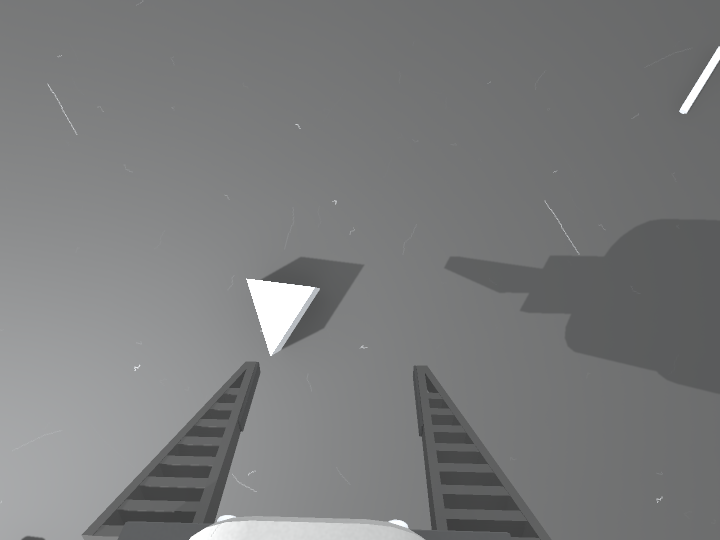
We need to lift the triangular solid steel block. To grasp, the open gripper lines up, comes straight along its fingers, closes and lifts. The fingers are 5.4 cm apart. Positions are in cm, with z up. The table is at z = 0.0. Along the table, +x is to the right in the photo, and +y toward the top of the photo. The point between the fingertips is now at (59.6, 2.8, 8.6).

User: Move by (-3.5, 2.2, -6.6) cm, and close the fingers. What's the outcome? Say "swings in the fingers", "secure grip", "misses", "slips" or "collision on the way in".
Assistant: secure grip

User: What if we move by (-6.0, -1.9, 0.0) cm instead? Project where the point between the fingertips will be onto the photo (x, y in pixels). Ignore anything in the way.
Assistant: (166, 424)

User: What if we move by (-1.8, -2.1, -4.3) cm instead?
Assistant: (301, 400)

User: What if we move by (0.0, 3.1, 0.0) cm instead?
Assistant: (336, 281)

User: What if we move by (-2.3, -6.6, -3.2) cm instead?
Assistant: (286, 517)

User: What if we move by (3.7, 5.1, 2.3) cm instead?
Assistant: (451, 214)

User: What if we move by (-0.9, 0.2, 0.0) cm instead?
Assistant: (311, 362)

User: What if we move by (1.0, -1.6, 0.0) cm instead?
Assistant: (363, 414)
